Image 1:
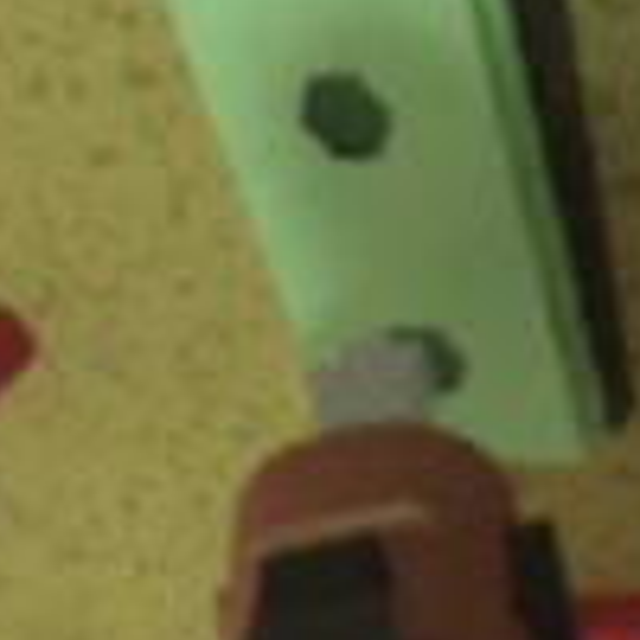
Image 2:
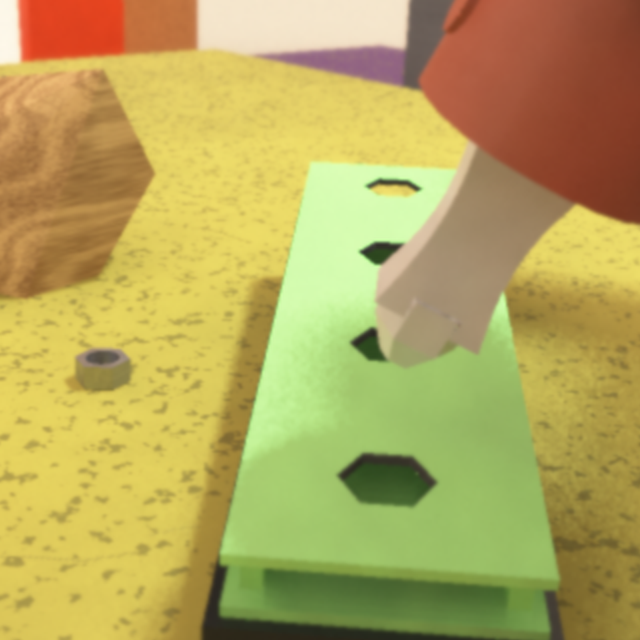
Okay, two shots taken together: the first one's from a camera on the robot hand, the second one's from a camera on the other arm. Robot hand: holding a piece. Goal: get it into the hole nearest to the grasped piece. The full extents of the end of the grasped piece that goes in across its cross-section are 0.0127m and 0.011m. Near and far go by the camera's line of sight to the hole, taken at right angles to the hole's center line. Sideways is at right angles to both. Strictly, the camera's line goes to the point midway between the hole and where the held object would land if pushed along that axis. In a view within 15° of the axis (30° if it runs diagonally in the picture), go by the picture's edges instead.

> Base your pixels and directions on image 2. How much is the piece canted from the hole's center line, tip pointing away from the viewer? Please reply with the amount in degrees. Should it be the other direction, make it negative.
1
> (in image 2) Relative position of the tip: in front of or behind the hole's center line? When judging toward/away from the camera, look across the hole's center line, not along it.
behind
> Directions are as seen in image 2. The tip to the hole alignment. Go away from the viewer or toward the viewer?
toward
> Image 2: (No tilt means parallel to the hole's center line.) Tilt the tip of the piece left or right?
Right
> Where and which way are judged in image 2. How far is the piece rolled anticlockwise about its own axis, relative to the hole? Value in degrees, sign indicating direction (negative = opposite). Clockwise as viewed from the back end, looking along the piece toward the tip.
-1
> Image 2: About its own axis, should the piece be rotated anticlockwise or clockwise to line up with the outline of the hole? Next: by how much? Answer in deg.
1° anticlockwise
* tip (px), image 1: [368, 347]
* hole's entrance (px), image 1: [424, 359]
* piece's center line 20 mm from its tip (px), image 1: [372, 442]
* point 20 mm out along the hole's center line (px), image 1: [368, 451]
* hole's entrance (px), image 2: [387, 478]
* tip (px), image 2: [397, 356]
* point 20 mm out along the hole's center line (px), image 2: [397, 349]
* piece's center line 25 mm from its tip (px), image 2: [491, 212]
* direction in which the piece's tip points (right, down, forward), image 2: [-0.45, 0.76, 0.46]
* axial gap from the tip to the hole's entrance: 13 mm
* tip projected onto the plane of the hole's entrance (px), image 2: [391, 431]
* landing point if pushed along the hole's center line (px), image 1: [404, 291]
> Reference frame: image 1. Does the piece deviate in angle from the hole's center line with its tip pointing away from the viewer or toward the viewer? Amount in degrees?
16° away
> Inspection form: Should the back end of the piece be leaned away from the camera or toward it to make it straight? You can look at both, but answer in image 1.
The back end should be leaned 16° away from the camera.
